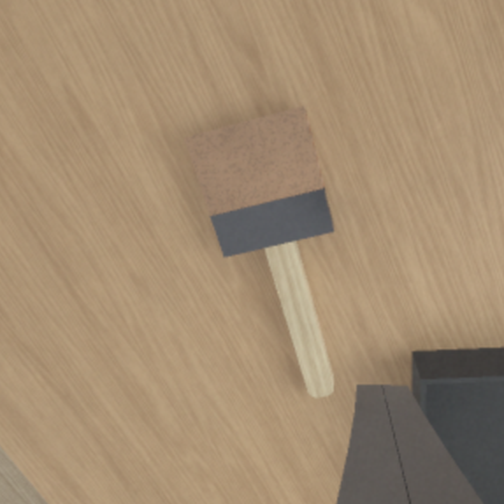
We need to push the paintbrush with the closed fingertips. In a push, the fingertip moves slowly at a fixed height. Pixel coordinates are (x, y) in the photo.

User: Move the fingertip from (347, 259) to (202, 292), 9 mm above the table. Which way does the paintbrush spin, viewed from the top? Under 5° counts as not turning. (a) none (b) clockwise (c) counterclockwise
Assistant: b
